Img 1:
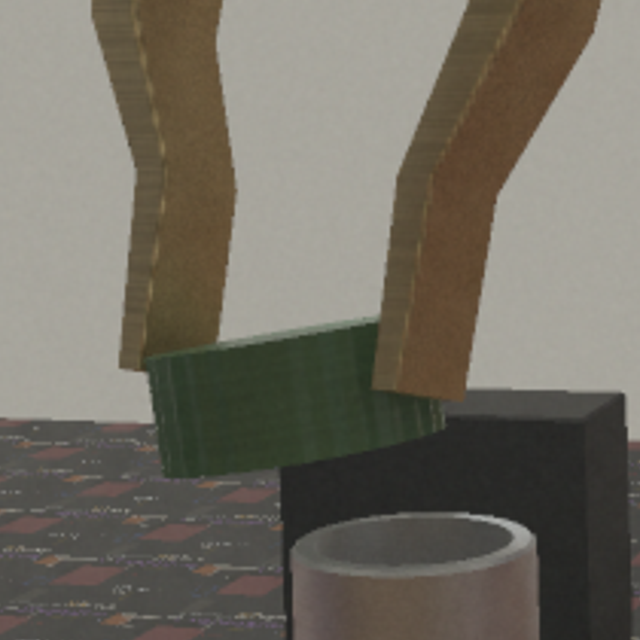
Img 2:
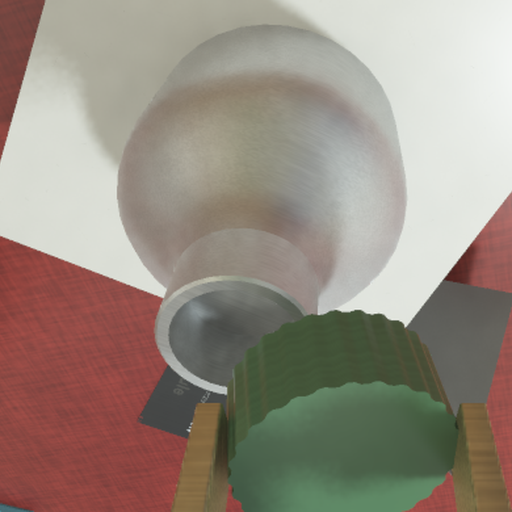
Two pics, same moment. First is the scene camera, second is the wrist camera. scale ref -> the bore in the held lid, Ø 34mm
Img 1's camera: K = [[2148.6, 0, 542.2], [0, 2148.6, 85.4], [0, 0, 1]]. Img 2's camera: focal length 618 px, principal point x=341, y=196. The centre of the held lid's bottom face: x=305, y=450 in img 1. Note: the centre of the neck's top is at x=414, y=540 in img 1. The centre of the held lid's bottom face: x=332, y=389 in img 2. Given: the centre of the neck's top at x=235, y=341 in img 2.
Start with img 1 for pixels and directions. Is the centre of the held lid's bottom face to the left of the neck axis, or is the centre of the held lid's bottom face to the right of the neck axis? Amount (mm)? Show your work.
Leading end at x=305, y=450, neck at x=414, y=540
Gap along the axis ≈ 10.1 mm
Pushed straight on, it lands at x=307, y=521
Its miss has a component of 105.5 px left
Scale that way ≈ 7.3 px/mm
Offset = 105.5 / 7.3 = 14.5 mm
Answer: Left, 14.5 mm
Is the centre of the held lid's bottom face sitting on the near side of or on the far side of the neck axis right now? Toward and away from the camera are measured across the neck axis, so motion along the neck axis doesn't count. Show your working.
Img 1: leading end at x=305, y=450, neck at x=414, y=540
Img 2: leading end at x=332, y=389, neck at x=235, y=341
Let g be the gap along the axis, d the offset away from img 1's camera, and s the offset to the right in img 1
s ≈ -14.5 mm
In img 1 it looks 13.0 mm out along the axis: 0.97 g + 0.24 d + 0.01 s = 13.0
In img 2 it looks 19.9 mm across the axis (right is positive): 0.77 d - 0.64 s = 19.9
Solving: g = 10.1 mm, d = 13.8 mm
Answer: Far side
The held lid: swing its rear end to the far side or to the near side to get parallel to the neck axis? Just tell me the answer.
Near side
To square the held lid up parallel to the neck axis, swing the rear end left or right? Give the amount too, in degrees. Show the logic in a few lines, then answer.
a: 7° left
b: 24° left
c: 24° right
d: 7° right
Leading end at x=305, y=450
10 mm back along its center line: x=294, y=379
If it were straight, that would be at x=303, y=379
The difference has a component of 9.0 px left
At about 7.17 px/mm, that's 9.0 / 7.17 = 1.3 mm
Its rear end leans asin(1.3 / 10) = 7° that way, so its leading end points right
Answer: d
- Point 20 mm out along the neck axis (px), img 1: x=409, y=392
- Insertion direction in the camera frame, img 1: [0.03, 1.00, 0.03]
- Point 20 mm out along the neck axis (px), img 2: x=218, y=422
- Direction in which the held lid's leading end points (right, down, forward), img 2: [-0.17, -0.52, 0.84]
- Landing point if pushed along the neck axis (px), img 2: x=332, y=350
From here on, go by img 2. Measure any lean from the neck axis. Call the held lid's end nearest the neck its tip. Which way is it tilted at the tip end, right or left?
left
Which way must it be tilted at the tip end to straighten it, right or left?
right
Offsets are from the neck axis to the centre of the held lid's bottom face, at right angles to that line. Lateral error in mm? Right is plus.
20.0 mm
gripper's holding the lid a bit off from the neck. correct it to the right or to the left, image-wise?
to the left
